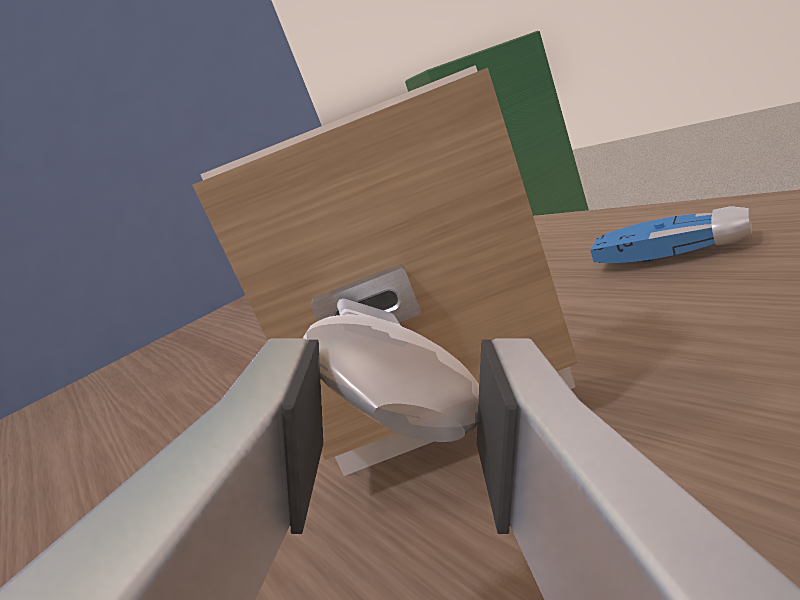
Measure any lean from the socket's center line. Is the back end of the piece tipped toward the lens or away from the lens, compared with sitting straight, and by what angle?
Toward the lens, 1.6°

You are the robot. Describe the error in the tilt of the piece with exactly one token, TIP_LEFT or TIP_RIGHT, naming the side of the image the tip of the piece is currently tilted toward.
TIP_LEFT

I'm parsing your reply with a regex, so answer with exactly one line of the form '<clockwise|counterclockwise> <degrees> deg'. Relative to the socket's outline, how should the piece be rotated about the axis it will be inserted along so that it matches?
counterclockwise 40.9 deg

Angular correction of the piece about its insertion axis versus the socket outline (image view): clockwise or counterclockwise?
counterclockwise

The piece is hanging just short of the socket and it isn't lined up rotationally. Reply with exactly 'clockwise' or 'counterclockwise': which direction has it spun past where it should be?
clockwise

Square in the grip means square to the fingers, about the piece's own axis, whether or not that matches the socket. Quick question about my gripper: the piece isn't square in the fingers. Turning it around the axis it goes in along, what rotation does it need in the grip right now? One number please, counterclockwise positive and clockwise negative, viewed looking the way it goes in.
19.9°

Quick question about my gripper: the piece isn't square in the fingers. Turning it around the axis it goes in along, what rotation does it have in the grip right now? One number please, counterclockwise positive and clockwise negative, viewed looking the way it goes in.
-19.9°

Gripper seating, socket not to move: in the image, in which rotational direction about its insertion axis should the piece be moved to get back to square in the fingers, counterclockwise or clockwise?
Counterclockwise
